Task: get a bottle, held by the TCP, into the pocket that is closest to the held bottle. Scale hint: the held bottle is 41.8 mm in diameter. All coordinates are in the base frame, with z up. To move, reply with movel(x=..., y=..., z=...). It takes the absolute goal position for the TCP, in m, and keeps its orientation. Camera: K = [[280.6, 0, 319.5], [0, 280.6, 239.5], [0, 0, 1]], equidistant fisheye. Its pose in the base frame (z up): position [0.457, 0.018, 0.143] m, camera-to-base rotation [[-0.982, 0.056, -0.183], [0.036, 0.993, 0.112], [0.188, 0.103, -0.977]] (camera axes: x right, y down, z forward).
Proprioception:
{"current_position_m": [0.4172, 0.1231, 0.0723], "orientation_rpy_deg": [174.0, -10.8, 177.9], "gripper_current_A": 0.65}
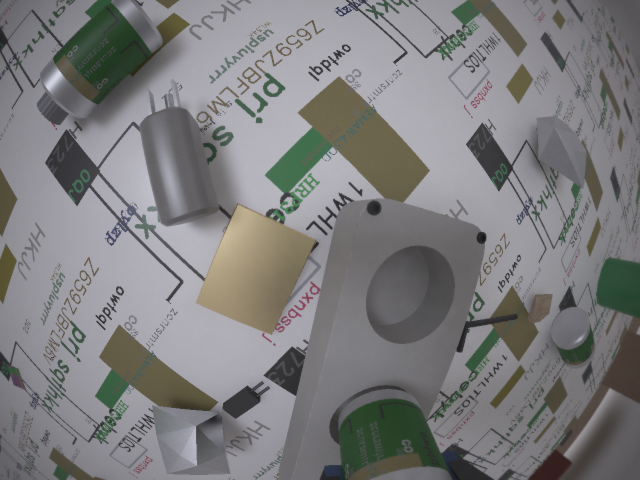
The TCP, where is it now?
[0.4172, 0.1231, 0.0723]

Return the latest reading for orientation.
[174.0, -10.8, 177.9]
